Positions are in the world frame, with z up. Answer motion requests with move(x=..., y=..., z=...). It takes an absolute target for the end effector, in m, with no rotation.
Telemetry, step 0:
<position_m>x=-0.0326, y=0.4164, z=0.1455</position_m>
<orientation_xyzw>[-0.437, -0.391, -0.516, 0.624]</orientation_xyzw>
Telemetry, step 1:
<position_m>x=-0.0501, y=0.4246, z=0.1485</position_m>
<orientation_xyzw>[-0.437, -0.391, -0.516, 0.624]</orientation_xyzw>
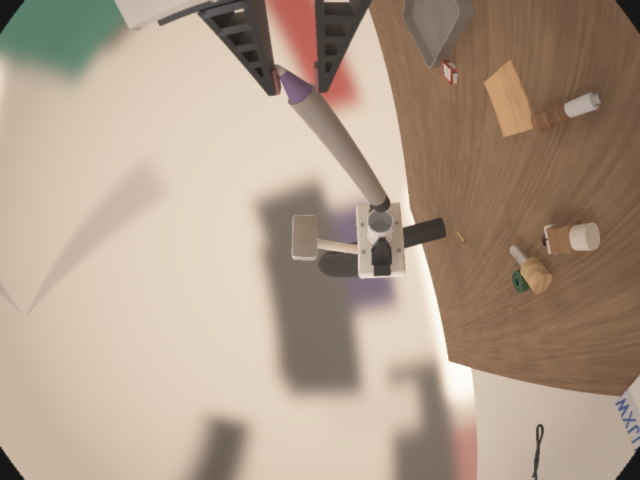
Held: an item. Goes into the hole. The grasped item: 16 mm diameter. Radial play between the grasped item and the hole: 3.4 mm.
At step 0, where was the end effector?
x=-0.0326, y=0.4164, z=0.1455
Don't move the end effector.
move(x=-0.0501, y=0.4246, z=0.1485)
